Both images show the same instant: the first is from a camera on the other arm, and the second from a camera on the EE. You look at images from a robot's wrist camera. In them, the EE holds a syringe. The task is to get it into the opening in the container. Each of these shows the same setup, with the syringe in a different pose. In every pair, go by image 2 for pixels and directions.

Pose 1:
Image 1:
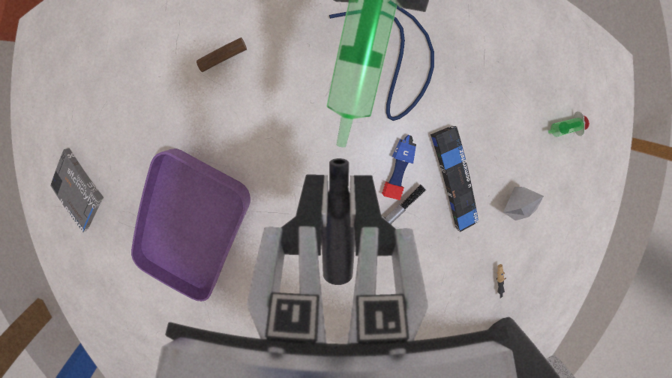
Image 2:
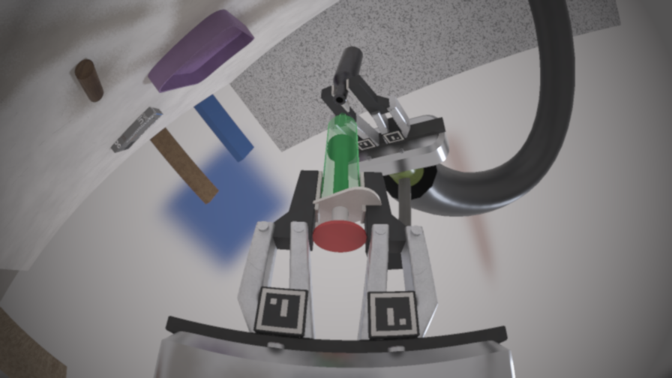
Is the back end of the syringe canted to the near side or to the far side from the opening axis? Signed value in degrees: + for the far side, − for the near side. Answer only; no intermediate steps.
-10

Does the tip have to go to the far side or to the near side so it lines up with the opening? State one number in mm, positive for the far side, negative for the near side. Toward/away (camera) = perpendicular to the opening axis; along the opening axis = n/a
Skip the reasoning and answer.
-4.6

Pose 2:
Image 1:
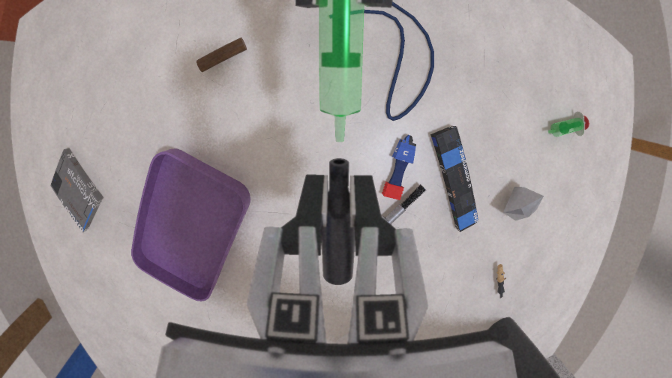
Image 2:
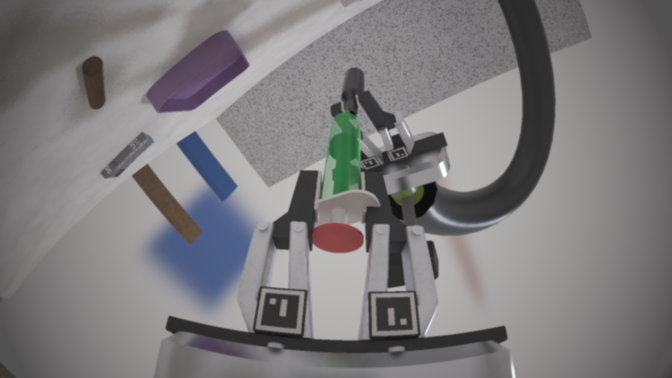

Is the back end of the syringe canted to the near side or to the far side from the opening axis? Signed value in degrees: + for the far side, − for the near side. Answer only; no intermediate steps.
2

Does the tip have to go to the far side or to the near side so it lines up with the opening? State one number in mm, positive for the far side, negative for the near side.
5.9

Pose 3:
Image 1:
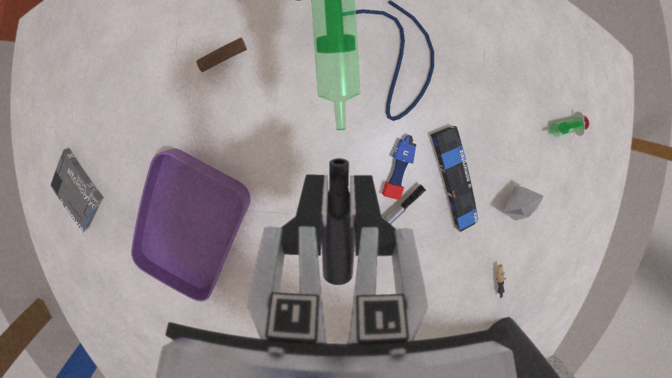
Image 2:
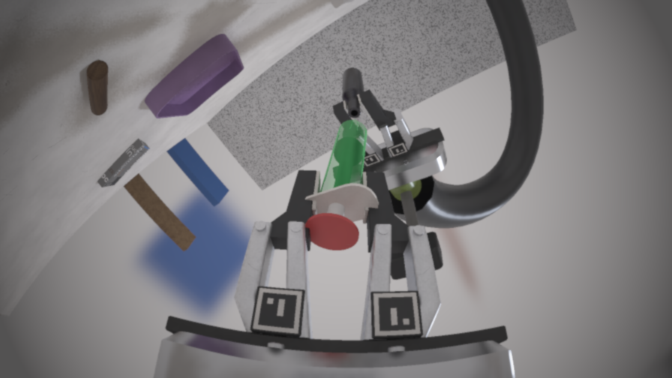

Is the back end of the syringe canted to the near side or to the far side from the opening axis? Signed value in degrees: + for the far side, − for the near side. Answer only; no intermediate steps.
-5

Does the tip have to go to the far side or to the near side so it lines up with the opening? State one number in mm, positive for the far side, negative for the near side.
1.5

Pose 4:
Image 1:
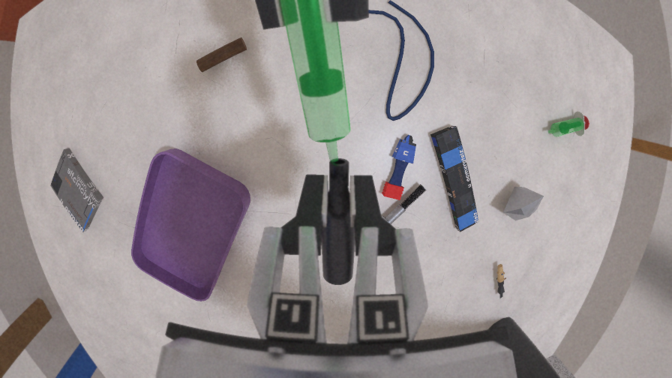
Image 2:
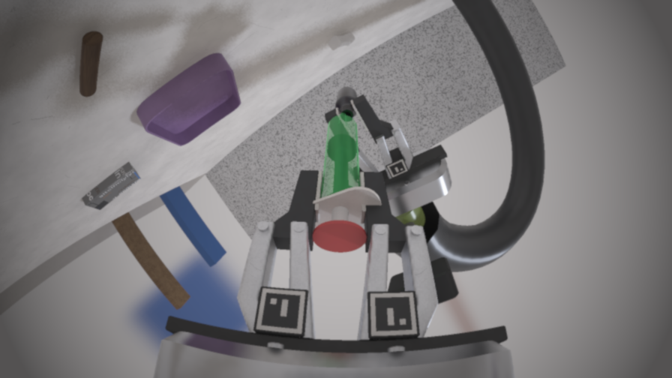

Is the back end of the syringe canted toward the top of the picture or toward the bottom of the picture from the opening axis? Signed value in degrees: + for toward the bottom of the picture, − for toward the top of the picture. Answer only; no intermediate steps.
16

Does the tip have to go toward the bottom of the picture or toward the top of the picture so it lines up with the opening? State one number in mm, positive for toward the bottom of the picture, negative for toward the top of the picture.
0.2

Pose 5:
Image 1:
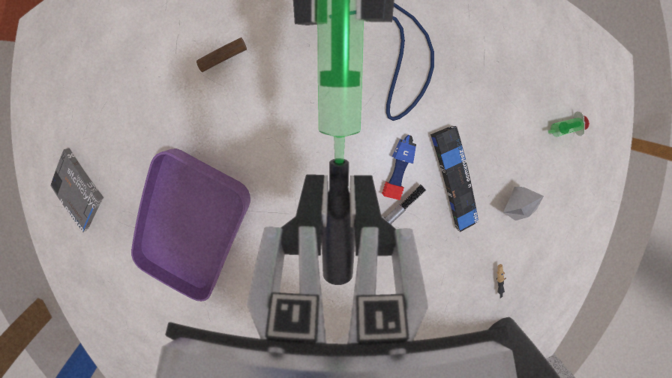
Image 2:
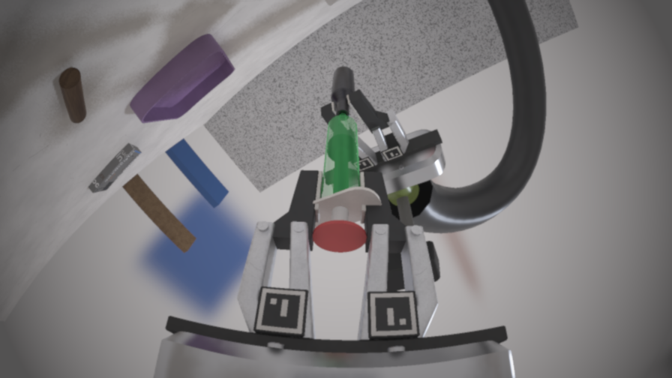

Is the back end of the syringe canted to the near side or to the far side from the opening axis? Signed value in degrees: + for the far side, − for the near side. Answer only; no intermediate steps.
0

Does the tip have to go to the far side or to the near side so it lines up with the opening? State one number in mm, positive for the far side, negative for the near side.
0.0

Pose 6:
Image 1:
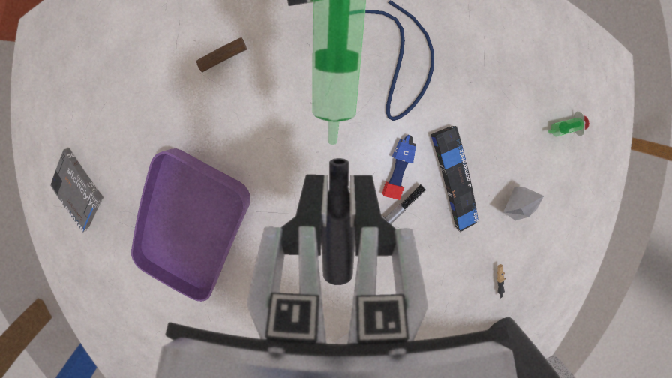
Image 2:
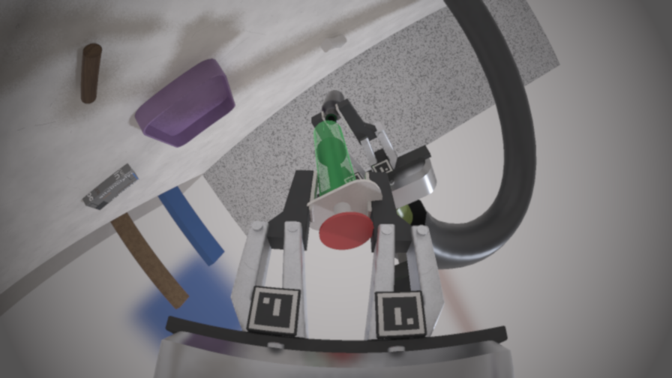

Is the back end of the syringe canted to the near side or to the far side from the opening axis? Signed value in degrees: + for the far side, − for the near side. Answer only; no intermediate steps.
8

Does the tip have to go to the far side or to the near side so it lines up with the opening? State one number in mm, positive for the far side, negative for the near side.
-1.0
